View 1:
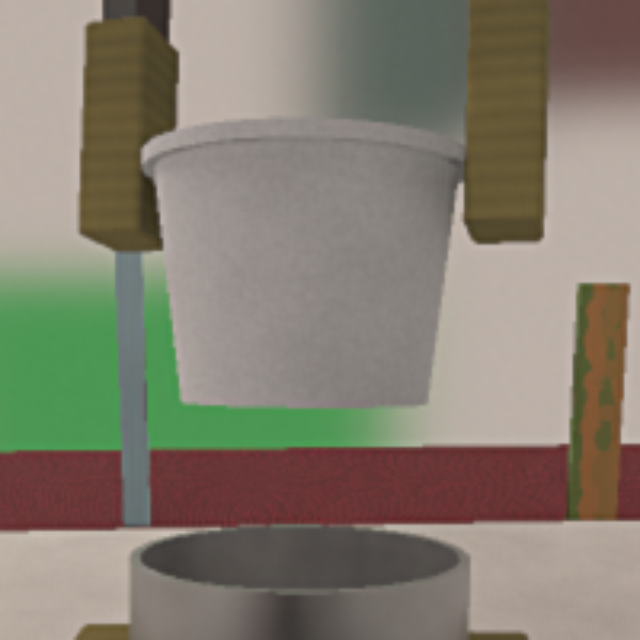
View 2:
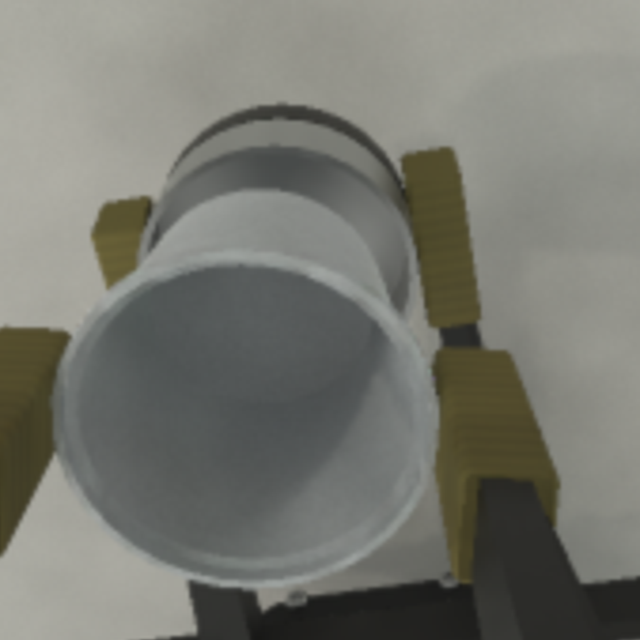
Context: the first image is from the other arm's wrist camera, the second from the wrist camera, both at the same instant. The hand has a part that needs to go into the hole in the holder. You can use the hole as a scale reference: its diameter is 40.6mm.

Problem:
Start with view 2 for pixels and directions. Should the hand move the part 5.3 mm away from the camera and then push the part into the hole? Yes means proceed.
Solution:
Yes. It's already straight, so go ahead.
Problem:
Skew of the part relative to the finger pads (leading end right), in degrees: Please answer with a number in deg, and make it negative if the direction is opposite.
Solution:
0
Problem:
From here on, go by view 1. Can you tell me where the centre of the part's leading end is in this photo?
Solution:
(305, 402)
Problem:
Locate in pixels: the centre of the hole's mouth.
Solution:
(300, 552)
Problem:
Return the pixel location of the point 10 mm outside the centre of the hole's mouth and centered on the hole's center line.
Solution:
(301, 474)
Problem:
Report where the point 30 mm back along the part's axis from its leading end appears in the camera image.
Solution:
(307, 171)
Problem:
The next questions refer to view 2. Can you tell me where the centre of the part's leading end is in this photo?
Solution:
(263, 301)
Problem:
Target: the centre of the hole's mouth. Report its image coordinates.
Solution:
(277, 278)
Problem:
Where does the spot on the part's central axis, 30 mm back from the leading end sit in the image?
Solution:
(245, 421)
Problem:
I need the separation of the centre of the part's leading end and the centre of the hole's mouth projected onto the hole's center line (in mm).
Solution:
19.0 mm
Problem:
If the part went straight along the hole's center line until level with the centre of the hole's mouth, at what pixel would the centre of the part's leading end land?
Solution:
(271, 245)
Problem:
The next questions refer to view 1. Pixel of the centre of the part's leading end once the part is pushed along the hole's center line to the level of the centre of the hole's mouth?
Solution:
(304, 544)
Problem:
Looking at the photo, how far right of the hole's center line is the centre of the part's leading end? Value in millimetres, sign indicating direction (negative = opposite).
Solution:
0.4
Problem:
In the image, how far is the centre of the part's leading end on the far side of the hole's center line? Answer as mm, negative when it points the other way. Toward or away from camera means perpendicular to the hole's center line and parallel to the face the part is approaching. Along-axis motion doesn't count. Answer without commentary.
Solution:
5.5
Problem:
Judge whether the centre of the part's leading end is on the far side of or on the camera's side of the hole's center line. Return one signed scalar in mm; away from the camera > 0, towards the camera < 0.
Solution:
5.5
